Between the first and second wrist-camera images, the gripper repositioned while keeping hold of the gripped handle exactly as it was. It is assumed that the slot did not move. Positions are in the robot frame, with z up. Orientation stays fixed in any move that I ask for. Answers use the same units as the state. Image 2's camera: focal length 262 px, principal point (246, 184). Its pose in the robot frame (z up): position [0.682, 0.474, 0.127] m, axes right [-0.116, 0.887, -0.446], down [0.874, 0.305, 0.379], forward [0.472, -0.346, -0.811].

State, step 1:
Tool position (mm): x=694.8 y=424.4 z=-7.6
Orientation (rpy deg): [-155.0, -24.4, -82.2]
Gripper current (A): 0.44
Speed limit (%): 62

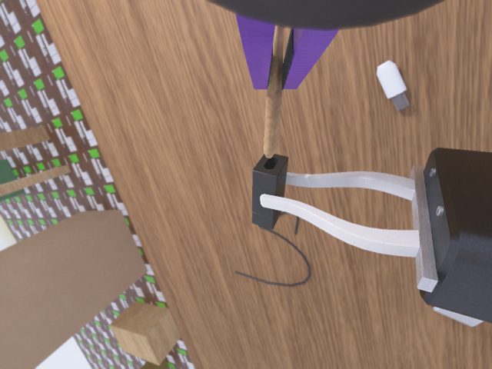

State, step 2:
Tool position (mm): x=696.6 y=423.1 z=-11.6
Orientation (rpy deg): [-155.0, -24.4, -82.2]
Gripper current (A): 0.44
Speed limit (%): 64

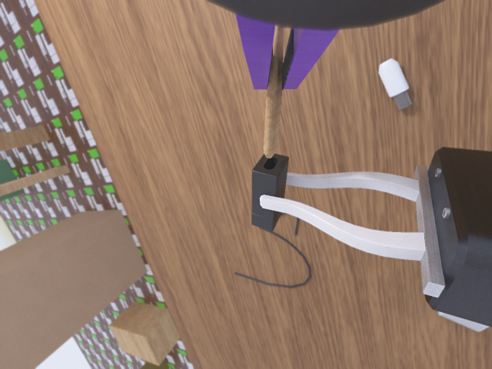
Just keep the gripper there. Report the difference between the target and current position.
x=0.0 y=0.0 z=0.0

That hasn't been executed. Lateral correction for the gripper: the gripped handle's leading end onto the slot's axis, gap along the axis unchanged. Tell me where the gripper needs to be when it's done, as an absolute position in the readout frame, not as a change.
x=696.0 y=423.0 z=-14.1

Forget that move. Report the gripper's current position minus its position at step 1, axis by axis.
x=1.8 y=-1.3 z=-4.0
